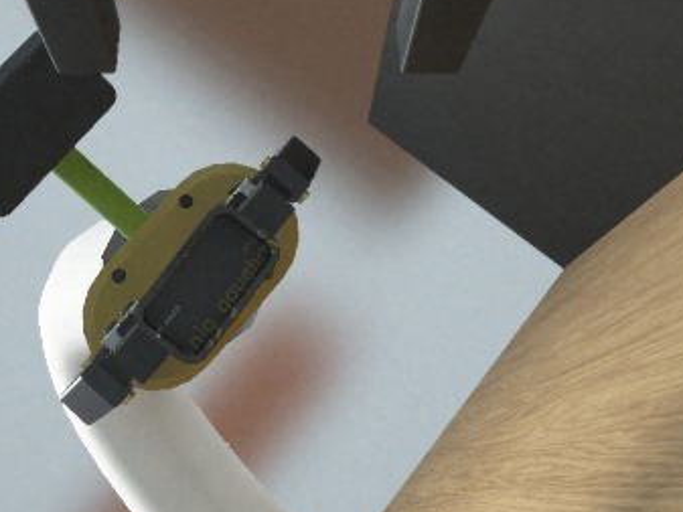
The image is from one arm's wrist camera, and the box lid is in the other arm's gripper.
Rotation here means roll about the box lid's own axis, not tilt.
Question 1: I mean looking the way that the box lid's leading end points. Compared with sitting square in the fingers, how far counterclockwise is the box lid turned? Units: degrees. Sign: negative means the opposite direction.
-4

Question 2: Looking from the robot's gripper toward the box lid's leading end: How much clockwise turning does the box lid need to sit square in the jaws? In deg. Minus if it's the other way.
-4

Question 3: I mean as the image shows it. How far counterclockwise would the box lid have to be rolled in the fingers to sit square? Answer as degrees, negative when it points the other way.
-4

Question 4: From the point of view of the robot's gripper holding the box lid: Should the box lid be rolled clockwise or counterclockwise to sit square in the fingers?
counterclockwise
